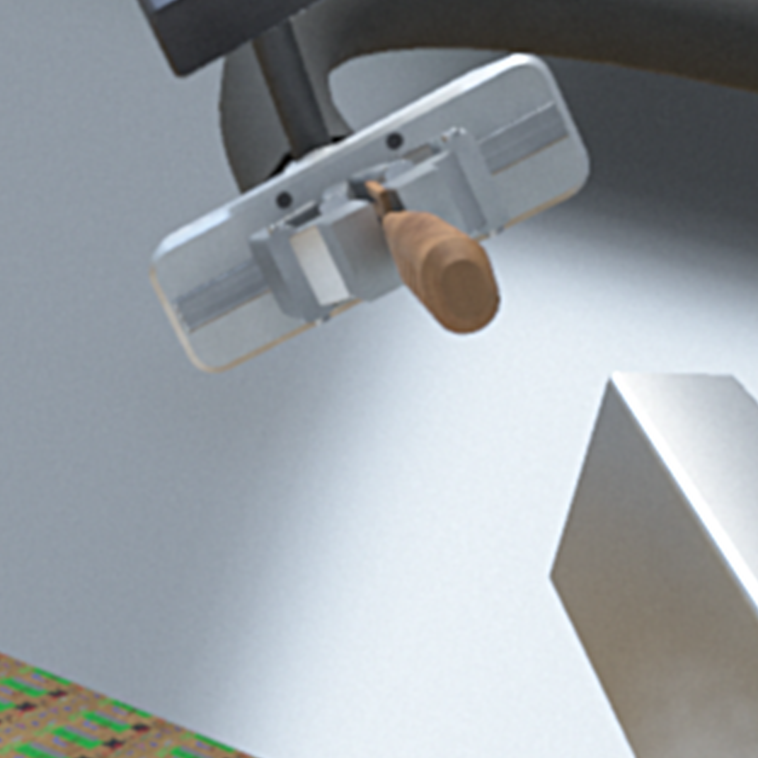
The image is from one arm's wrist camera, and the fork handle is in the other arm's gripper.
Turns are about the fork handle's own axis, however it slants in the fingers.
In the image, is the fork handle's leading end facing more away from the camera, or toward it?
toward

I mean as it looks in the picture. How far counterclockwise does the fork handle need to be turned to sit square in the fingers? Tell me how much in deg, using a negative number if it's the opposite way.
6.5
